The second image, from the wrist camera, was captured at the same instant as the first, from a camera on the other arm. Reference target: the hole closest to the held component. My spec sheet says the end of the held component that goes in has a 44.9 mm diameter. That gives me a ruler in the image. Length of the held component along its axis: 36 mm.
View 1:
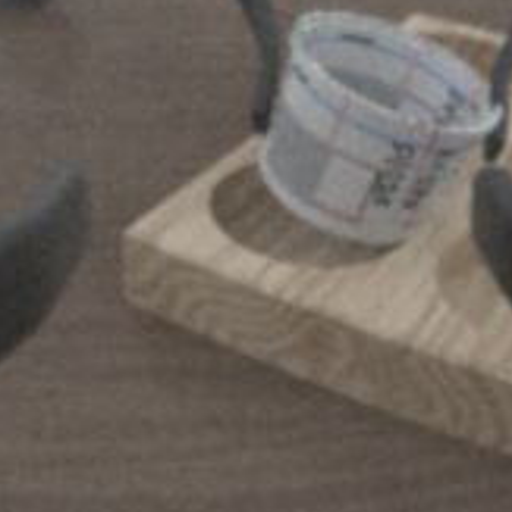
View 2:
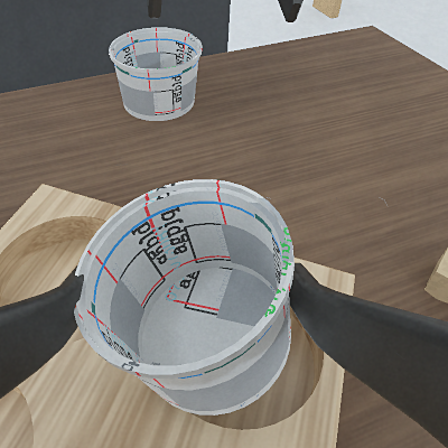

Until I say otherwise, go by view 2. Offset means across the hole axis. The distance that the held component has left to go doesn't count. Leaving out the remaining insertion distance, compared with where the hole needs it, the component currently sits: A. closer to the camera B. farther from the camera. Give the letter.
A
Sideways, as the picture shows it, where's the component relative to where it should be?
Too far left
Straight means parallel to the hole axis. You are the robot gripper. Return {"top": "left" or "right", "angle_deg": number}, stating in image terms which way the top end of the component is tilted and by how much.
{"top": "left", "angle_deg": 15}
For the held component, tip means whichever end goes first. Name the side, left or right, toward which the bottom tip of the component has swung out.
right
